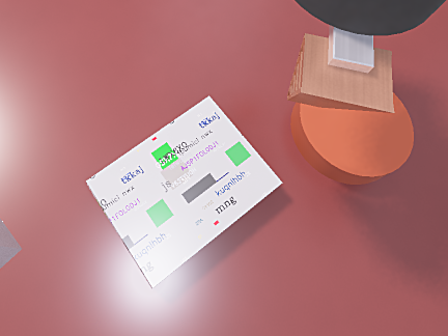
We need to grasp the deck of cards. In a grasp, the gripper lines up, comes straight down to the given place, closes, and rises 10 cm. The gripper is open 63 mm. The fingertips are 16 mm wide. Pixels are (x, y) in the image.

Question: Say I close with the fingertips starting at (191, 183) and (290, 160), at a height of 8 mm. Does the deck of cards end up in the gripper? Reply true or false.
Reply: false
